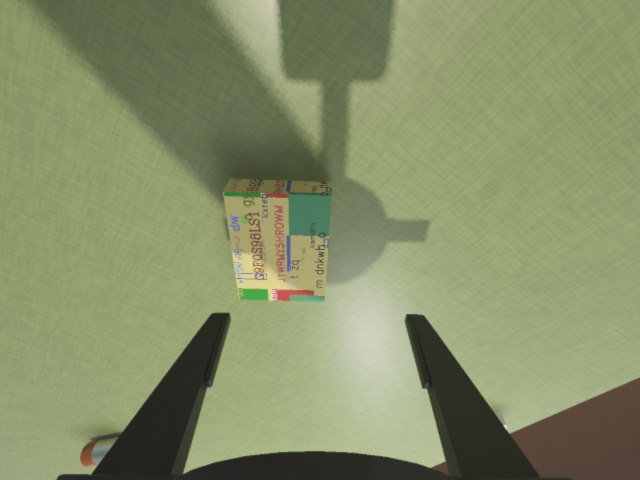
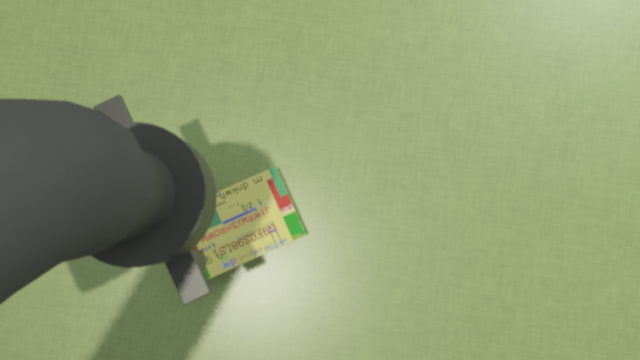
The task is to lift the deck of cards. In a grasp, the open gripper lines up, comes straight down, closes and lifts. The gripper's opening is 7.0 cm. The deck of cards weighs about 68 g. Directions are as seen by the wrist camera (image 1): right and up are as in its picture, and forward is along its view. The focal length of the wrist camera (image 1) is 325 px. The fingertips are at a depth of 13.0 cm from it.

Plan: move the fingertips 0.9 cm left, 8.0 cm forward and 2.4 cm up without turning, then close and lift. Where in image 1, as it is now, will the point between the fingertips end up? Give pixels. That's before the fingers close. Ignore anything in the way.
(304, 250)

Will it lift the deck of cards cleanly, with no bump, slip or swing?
No.

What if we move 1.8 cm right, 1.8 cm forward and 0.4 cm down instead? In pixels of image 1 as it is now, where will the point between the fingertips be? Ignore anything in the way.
(357, 316)

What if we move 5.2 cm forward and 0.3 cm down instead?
(318, 300)

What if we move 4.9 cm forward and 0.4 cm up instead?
(318, 288)

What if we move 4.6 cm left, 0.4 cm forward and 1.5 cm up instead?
(206, 278)

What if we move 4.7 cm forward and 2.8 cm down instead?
(318, 348)

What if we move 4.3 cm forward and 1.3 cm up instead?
(318, 273)
